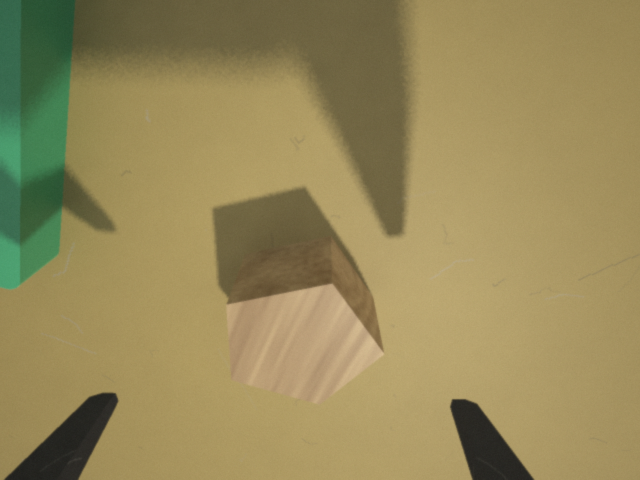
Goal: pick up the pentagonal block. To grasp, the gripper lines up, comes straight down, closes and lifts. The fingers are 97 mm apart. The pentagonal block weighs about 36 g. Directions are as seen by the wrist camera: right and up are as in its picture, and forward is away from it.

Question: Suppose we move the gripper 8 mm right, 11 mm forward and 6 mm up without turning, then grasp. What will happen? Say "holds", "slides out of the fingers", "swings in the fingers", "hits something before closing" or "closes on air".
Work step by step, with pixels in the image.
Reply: Open fingertips: [162, 363] and [465, 368]
Their height above the table: 36 mm
Way in: clear.
Between the pads: nothing. They close 6 mm short of it.
Answer: closes on air

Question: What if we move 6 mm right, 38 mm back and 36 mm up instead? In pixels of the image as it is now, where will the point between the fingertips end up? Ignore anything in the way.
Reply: [294, 296]

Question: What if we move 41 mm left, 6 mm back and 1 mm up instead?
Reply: [131, 405]

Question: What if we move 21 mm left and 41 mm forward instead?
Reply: [241, 355]

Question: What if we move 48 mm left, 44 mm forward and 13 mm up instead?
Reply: [178, 321]
